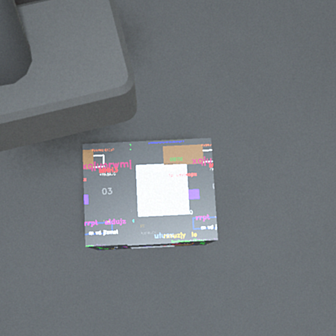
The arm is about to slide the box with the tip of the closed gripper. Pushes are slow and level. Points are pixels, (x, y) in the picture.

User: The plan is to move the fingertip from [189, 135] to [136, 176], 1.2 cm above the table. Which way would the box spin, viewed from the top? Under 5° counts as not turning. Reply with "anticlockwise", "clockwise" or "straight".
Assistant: anticlockwise

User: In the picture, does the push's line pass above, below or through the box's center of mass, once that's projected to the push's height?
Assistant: Above it

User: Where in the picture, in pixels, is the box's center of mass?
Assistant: [149, 198]

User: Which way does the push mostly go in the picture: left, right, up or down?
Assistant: left
